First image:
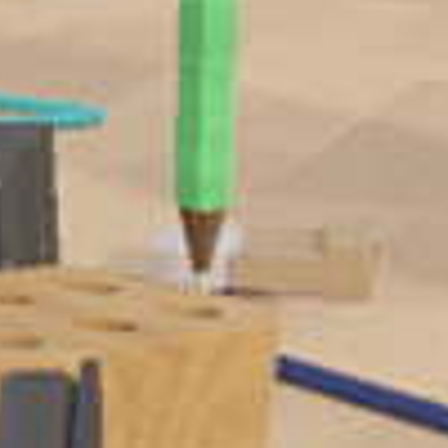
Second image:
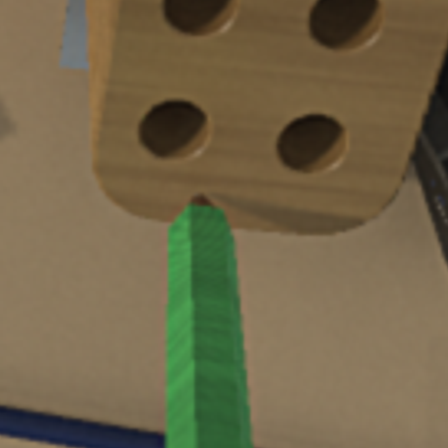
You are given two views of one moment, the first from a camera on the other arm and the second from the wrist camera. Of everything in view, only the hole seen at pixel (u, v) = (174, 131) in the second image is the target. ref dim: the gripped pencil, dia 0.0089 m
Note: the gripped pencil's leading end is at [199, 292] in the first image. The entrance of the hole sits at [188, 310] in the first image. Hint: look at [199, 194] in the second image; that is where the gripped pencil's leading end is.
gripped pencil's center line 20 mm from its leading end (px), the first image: [203, 164]
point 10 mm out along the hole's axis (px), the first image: [195, 240]
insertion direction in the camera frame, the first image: [-0.09, 0.97, 0.24]
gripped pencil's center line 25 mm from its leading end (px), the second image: [202, 265]
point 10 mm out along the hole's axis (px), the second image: [179, 173]
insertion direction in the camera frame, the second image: [0.00, -0.71, 0.71]
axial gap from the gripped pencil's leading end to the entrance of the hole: 0.8 mm
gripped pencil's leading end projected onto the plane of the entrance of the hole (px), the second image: [198, 191]
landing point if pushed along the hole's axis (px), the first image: [199, 297]
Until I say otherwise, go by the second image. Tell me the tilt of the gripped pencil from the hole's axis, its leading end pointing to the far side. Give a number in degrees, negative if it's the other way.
14
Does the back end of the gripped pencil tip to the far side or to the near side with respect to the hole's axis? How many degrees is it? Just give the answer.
14° to the near side
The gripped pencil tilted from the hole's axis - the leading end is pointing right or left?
right
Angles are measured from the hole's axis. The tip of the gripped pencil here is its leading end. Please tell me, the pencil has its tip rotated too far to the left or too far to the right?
Too far to the right.
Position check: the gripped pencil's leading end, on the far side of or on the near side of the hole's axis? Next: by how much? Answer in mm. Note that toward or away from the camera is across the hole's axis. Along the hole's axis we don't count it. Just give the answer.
10.1 mm to the far side
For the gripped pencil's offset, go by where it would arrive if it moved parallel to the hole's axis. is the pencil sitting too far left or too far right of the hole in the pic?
too far right
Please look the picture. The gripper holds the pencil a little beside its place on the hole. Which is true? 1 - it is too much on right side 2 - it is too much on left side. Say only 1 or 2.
1
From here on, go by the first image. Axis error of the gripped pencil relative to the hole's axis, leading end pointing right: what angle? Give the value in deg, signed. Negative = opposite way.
4
